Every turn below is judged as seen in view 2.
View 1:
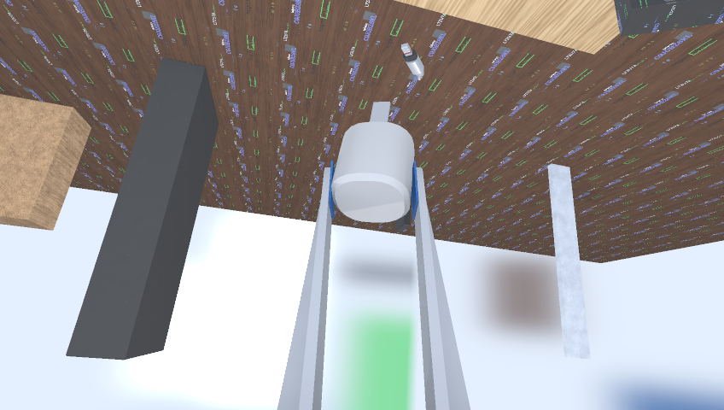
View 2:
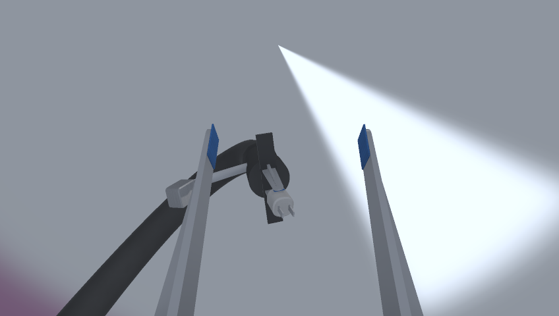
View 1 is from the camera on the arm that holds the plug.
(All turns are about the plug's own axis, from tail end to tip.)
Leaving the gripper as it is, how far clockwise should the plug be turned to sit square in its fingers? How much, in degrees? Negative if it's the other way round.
-8.5

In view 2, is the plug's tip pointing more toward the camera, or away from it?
toward

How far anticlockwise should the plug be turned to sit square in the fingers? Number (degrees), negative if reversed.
8.5
